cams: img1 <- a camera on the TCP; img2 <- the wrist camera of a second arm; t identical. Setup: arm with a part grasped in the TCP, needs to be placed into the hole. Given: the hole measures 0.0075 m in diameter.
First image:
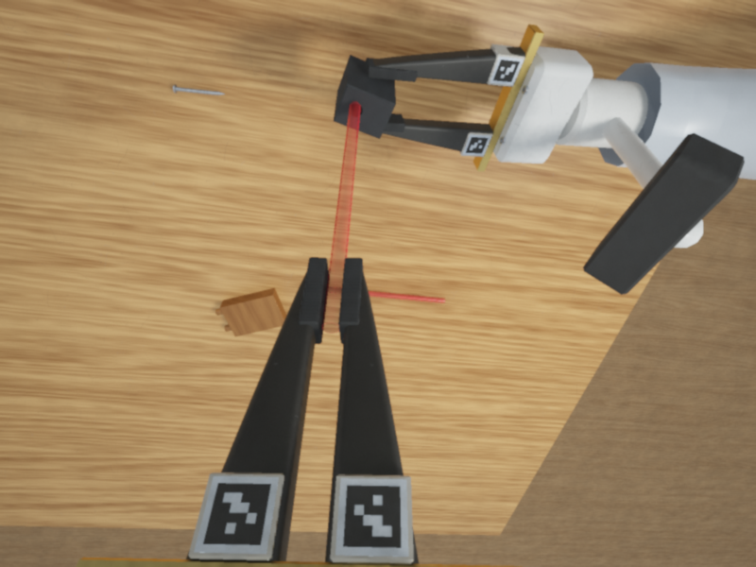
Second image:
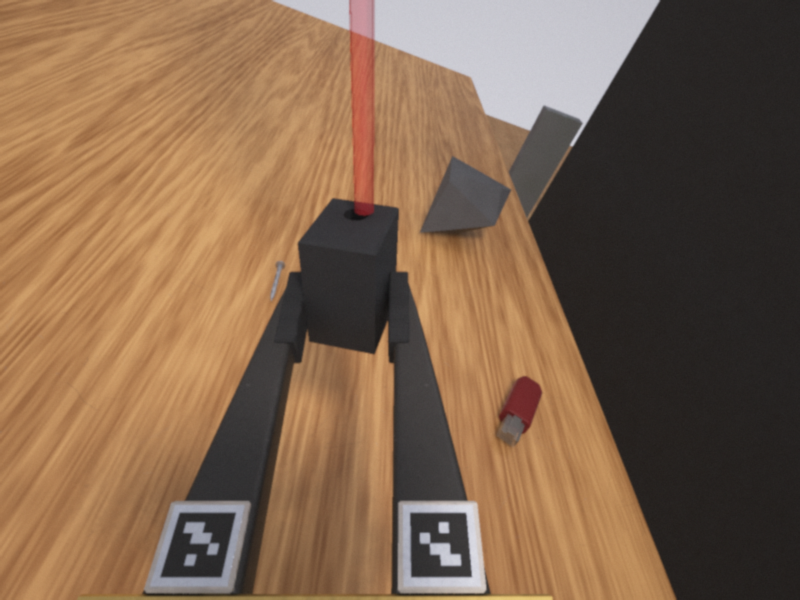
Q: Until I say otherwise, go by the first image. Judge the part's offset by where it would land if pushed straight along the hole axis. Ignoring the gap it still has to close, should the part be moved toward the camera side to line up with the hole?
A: No
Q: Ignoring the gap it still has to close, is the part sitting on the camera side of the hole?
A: Yes
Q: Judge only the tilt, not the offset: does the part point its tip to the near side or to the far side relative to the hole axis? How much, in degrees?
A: 0 deg
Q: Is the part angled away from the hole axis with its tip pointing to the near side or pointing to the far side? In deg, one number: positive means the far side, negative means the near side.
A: 0
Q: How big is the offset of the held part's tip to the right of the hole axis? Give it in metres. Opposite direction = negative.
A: 0.000
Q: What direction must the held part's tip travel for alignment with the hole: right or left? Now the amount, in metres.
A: 0.000 m
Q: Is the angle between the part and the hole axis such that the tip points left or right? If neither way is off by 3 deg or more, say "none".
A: none
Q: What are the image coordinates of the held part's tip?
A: (355, 106)
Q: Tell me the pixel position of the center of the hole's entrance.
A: (355, 110)
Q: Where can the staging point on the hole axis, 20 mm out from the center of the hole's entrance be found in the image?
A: (354, 129)
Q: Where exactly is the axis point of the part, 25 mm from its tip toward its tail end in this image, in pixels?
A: (352, 130)
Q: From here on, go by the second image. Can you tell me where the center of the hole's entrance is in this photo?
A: (356, 214)
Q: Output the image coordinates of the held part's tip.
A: (364, 210)
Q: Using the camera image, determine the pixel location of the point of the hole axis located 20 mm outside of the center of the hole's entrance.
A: (354, 149)
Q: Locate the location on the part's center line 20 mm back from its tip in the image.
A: (363, 144)
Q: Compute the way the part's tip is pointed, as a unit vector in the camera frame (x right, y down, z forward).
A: [-0.04, 0.79, 0.61]
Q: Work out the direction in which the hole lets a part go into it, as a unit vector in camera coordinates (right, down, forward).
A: [-0.04, 0.78, 0.63]
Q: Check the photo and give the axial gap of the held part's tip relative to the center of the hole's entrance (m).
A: 0.001 m
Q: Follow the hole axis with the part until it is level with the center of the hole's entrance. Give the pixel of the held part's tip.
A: (364, 214)
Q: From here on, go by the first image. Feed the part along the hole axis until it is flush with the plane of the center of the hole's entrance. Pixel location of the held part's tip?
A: (355, 105)
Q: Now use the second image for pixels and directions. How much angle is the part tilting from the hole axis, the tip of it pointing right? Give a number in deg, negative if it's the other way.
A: 0
